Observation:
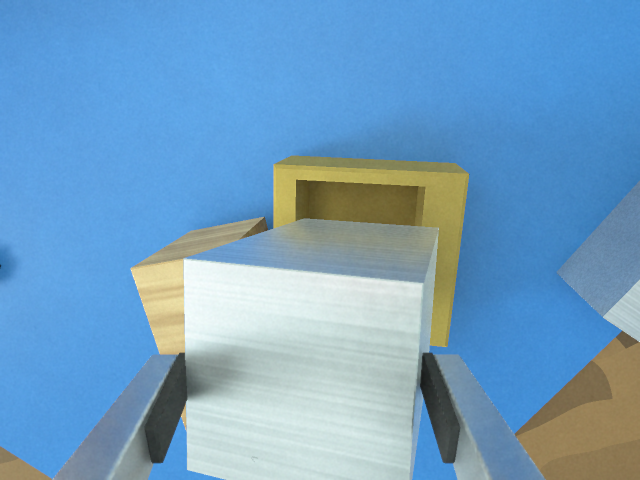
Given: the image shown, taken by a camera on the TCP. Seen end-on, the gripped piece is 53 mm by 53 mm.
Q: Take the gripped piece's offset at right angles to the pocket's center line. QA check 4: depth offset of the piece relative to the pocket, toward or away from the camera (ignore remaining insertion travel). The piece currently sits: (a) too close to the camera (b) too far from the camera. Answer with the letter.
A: b

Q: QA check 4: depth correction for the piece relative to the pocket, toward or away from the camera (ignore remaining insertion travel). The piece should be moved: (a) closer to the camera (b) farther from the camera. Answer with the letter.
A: a

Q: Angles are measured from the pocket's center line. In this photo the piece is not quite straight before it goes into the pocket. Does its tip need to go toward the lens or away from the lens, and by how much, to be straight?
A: Toward the lens, 6°

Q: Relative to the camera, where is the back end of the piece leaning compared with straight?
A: Toward the camera

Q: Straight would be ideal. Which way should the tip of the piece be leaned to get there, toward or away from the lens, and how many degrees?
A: Toward the lens, 6°

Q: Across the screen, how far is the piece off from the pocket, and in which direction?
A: 7 mm to the right

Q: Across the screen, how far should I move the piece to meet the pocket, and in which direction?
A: 7 mm to the left

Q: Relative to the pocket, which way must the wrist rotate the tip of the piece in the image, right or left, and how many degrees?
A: Left, 9 degrees

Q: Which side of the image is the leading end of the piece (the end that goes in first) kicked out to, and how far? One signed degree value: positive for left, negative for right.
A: -9°
